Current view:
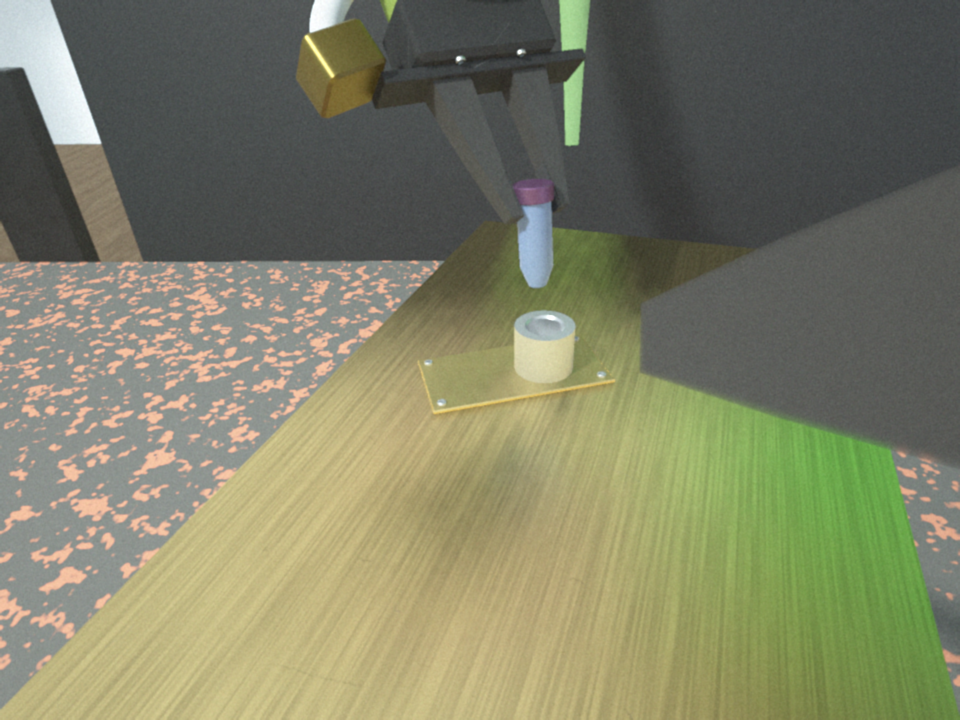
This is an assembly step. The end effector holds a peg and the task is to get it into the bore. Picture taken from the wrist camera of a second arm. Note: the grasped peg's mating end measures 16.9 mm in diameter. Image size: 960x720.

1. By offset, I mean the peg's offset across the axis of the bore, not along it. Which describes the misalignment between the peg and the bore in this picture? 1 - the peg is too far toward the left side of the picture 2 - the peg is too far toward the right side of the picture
1

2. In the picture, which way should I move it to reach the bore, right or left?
right

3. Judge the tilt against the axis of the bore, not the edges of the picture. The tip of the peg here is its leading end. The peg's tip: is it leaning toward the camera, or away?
toward

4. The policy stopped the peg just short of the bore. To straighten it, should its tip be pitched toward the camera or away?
Its tip should be pitched away from the camera.

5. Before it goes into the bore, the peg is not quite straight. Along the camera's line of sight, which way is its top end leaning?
Away from the camera

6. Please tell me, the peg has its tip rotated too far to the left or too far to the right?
Too far to the right.

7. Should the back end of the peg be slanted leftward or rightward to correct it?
It should be slanted rightward.

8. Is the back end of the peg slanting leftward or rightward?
It slants leftward.
